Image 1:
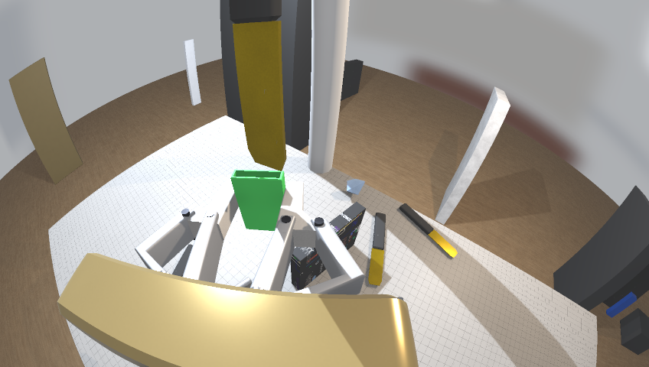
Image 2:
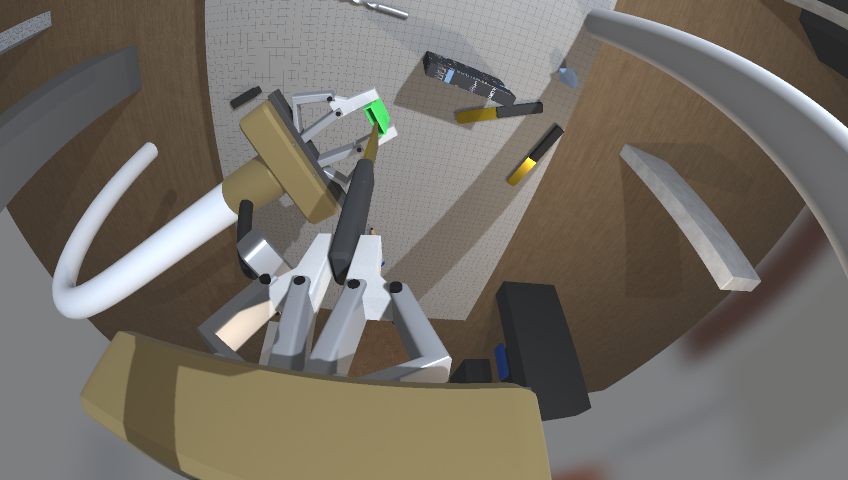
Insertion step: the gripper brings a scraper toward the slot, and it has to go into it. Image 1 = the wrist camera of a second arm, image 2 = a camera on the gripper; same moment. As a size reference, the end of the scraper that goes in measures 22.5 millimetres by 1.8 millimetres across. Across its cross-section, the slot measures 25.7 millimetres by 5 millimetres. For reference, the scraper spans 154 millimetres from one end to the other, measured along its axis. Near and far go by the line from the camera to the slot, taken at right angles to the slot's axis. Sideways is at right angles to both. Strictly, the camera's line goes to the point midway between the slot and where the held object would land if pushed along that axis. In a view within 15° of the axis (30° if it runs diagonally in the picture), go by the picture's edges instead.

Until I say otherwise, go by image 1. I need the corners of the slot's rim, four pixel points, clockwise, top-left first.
[235, 170], [281, 171], [279, 178], [233, 176]

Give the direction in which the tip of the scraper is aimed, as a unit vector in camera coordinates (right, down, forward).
[-0.04, 0.72, 0.69]

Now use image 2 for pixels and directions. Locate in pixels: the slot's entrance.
[374, 121]

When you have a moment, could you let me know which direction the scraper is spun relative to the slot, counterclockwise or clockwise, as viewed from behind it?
Clockwise

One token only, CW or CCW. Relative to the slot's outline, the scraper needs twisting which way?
CCW

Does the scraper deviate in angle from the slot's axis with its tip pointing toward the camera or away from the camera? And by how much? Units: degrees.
0 deg

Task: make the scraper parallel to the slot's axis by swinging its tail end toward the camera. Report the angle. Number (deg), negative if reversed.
0

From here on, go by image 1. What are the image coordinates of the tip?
[268, 166]

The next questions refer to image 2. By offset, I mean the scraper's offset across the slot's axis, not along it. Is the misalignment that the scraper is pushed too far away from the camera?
Yes

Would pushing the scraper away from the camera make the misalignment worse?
Yes

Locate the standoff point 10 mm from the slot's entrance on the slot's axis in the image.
[373, 126]

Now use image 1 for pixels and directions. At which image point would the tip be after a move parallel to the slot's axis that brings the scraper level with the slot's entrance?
[269, 174]

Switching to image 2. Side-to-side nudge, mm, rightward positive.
-4.7 mm

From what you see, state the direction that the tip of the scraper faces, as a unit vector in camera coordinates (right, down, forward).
[-0.02, -0.69, 0.73]

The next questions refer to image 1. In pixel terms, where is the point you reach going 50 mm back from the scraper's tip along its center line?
[257, 68]

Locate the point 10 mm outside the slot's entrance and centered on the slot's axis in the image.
[254, 158]

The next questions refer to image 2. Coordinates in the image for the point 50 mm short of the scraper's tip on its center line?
[370, 158]

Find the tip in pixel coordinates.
[377, 131]

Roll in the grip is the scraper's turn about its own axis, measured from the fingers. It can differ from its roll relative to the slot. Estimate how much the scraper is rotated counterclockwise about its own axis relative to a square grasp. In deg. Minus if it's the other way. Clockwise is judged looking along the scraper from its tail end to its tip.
0

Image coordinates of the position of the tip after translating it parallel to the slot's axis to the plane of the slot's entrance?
[378, 128]

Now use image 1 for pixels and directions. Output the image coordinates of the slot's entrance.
[256, 174]
